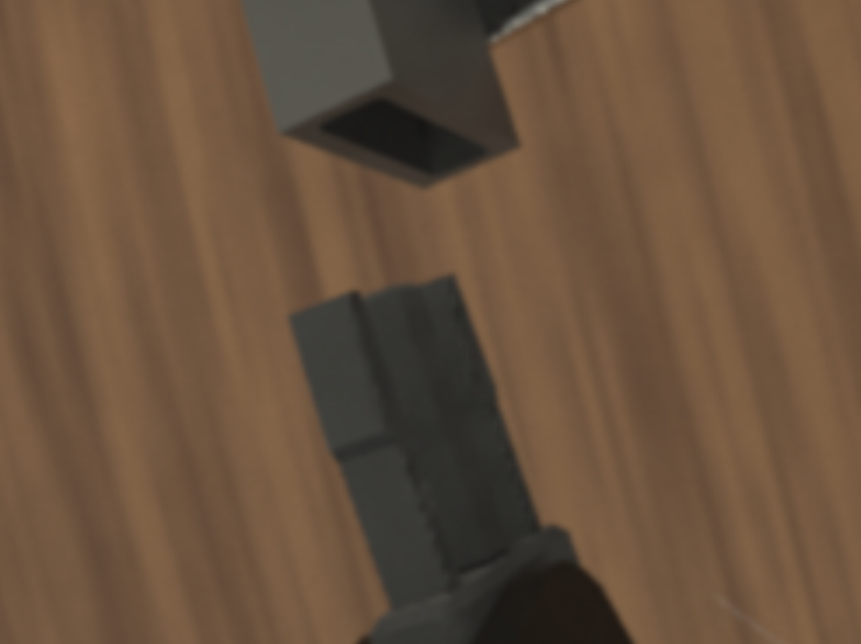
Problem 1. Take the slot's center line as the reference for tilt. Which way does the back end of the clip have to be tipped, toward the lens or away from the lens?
Toward the lens
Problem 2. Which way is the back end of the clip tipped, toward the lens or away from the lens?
Away from the lens
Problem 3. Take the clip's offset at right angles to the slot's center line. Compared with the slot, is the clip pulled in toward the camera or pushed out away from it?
Pulled in
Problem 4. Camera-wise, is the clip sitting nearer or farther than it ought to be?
nearer
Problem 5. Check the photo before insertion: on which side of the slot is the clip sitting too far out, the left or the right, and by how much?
The left, 6.5 mm
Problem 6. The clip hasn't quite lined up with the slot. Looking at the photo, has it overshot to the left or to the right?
It has overshot to the left.
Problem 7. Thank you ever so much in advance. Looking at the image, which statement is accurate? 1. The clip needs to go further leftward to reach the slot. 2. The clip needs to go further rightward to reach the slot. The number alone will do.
2
